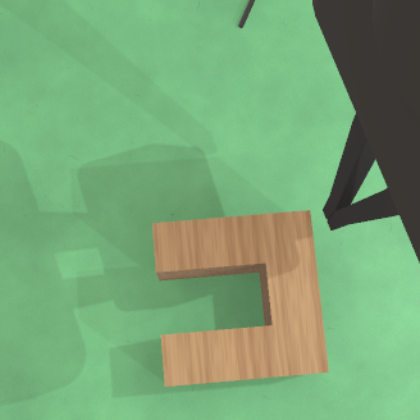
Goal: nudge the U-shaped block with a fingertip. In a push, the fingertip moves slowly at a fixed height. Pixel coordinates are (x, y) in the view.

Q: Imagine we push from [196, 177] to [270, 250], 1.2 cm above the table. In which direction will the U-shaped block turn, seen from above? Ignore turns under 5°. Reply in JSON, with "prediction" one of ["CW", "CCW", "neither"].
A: {"prediction": "CW"}
